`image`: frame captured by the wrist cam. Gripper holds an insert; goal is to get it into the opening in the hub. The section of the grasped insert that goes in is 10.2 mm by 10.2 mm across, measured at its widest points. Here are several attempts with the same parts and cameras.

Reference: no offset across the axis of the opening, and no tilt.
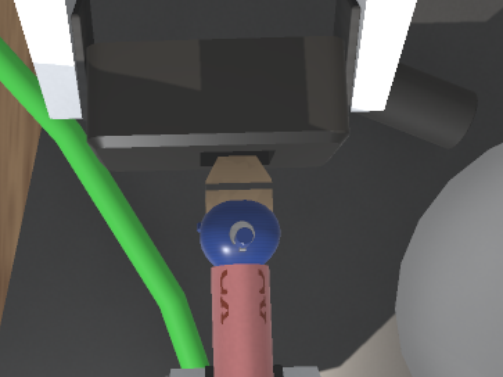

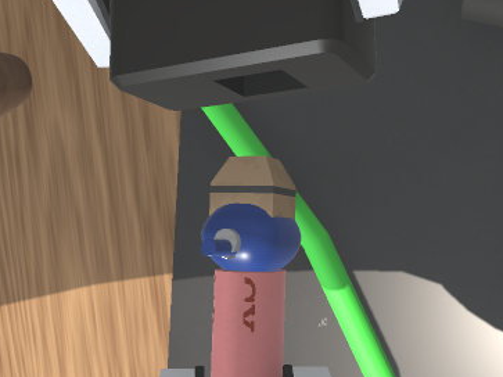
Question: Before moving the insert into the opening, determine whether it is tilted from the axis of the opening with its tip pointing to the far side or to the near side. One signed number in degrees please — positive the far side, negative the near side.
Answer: -4

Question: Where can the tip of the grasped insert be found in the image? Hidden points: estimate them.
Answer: (254, 158)

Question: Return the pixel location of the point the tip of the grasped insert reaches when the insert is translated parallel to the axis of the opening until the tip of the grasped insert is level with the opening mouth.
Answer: (253, 81)

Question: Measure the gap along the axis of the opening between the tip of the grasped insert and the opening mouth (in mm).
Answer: 12.3 mm

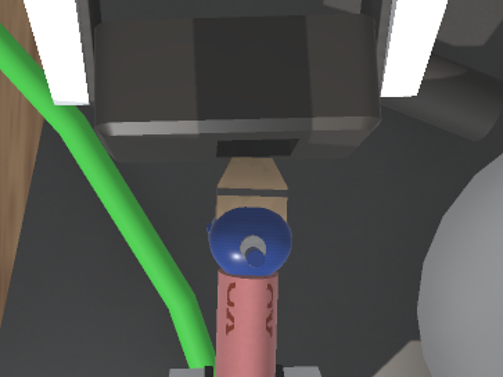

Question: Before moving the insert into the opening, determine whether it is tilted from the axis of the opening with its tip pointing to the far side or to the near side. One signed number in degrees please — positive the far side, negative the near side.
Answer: -9

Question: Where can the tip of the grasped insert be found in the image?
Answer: (251, 158)

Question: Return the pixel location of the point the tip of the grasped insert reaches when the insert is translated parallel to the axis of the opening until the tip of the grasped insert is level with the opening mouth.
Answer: (250, 153)

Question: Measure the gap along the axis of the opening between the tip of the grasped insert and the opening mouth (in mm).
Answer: 0.8 mm

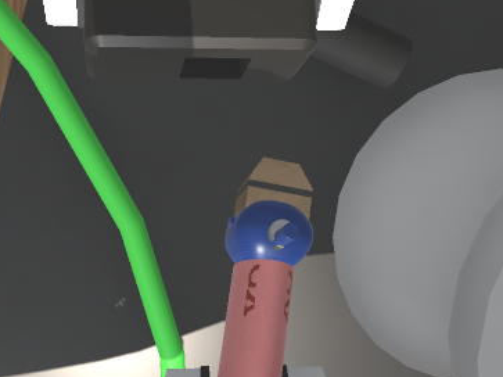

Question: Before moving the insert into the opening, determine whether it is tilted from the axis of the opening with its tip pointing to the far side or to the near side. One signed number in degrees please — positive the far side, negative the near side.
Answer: 6

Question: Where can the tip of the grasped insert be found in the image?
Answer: (276, 165)

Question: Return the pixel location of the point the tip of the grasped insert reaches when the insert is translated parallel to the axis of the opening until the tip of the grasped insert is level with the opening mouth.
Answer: (272, 53)

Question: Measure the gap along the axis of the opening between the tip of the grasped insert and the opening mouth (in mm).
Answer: 19.4 mm
